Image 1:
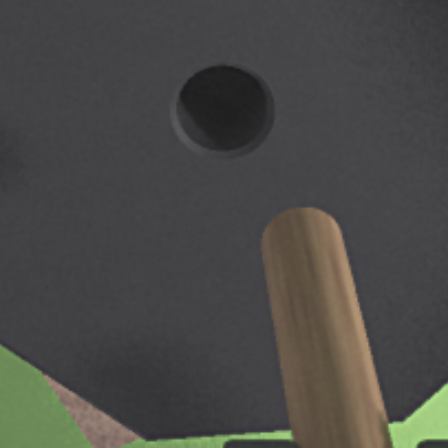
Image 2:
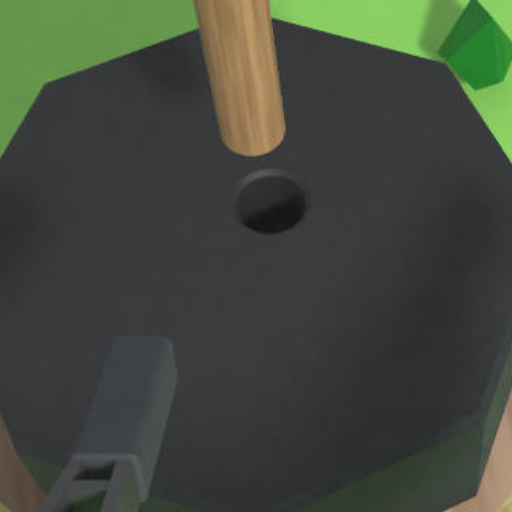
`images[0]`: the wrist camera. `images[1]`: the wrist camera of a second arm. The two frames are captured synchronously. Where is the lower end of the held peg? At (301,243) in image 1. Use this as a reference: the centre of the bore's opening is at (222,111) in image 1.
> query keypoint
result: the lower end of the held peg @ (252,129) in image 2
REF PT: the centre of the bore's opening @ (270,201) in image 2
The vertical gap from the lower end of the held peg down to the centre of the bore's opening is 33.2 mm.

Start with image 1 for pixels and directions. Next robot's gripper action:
Shift the held peg 8.2 mm left and 4.1 mm towards the camera. Then guide it straight in.
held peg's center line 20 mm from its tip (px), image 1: (318,326)
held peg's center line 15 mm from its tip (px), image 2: (242,68)
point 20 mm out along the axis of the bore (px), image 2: (259,135)
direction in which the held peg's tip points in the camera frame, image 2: [-0.03, 0.45, 0.89]
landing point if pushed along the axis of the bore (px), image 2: (272,242)
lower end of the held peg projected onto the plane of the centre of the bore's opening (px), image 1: (282,130)
